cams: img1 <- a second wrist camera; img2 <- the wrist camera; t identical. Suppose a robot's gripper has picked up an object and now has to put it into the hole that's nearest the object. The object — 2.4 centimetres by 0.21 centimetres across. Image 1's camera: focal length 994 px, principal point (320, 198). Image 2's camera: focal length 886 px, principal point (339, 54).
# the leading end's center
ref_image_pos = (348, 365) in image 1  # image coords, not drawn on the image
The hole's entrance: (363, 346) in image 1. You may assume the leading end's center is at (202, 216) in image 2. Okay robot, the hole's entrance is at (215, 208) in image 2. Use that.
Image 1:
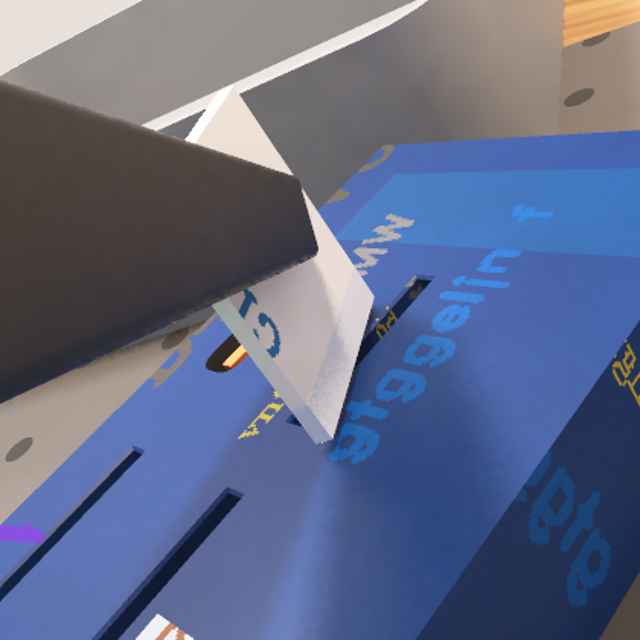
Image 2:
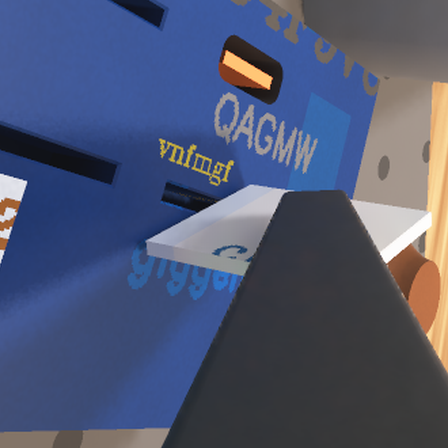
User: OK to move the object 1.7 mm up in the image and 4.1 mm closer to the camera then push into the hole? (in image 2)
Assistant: Not yet. That move goes the wrong way. Turn the object 31° clockwise, as seen from its rear end. Shift the object 1.7 mm up in the image and 4.1 mm farther from the camera. Then slide it straight in.
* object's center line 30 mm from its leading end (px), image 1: (200, 155)
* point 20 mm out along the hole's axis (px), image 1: (277, 212)
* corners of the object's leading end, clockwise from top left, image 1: (360, 302), (375, 297), (333, 440), (316, 445)
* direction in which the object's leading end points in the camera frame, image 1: [0.52, 0.78, 0.36]
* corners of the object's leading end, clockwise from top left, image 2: (144, 240), (249, 184), (250, 196), (146, 254)
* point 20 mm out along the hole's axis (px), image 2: (325, 231)
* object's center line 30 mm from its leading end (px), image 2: (379, 249)
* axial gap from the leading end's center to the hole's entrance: 1.1 mm
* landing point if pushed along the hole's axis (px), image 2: (196, 215)
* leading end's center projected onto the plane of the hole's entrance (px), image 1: (352, 372)

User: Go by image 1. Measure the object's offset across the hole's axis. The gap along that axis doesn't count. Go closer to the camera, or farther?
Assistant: Farther.

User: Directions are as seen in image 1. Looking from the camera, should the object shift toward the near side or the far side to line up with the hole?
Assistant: Far side
